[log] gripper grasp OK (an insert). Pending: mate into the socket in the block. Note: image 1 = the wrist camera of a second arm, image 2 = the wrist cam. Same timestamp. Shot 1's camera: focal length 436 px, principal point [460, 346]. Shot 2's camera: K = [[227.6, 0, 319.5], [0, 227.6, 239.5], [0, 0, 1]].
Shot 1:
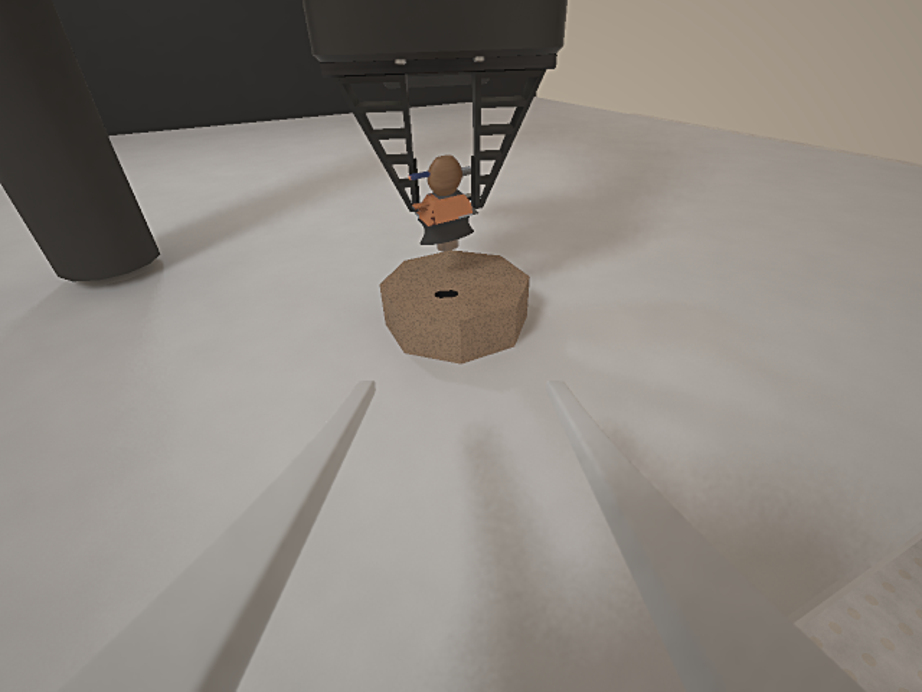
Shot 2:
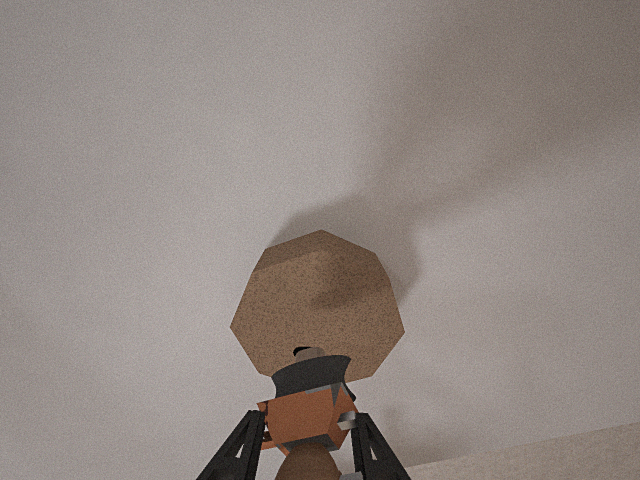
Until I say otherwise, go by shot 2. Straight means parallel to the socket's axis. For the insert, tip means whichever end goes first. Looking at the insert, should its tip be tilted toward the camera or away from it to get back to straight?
away
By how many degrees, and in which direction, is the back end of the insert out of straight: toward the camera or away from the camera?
5°, away from the camera
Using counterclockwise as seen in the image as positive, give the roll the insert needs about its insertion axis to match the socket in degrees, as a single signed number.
-24
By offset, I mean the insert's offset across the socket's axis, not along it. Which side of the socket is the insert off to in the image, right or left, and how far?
Right, 2.3 mm
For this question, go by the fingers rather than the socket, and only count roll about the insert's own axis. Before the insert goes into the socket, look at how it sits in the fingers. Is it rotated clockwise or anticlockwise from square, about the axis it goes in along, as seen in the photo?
It's rotated anticlockwise from square.
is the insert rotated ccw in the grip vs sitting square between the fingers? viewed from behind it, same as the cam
yes
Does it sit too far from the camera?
No.
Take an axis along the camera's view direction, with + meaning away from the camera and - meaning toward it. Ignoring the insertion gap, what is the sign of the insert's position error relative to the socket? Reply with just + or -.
-
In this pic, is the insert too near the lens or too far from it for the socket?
Too near
